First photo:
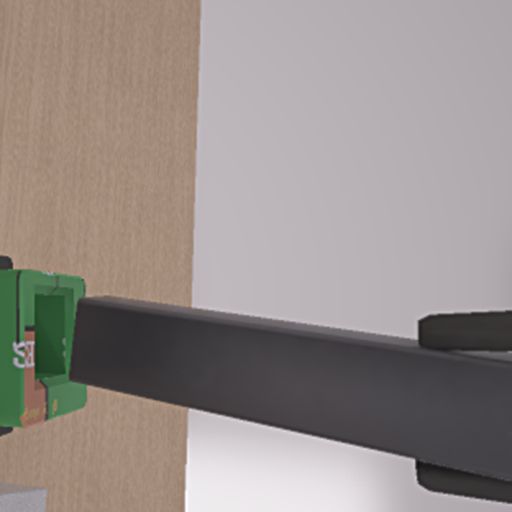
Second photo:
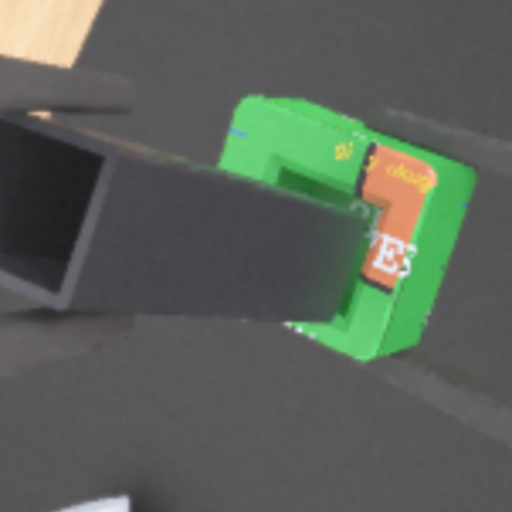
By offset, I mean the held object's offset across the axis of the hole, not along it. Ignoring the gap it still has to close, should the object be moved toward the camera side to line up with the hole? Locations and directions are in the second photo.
No

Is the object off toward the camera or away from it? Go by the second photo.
toward

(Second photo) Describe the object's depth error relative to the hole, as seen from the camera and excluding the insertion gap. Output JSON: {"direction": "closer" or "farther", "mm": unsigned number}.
{"direction": "closer", "mm": 3.0}

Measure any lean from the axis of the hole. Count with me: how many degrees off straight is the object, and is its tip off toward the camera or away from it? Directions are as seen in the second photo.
7 degrees, away from the camera.

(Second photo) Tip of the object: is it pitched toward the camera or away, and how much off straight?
Away, 7°

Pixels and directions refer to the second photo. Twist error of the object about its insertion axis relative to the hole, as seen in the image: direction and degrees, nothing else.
counterclockwise 3°

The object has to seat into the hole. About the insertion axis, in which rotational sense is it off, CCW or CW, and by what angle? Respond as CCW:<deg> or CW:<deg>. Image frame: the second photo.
CCW:3

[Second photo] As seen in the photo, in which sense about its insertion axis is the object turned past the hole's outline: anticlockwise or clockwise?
anticlockwise

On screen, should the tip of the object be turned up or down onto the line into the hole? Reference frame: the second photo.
up

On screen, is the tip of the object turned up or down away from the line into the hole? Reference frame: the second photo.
down

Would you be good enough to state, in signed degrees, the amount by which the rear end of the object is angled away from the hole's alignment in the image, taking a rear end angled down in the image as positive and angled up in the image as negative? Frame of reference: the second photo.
-6°

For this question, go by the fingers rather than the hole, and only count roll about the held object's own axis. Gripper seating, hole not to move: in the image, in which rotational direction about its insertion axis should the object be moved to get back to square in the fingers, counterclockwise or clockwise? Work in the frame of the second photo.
Counterclockwise

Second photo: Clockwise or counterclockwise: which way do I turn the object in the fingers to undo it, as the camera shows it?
counterclockwise

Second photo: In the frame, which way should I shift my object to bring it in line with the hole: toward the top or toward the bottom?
top
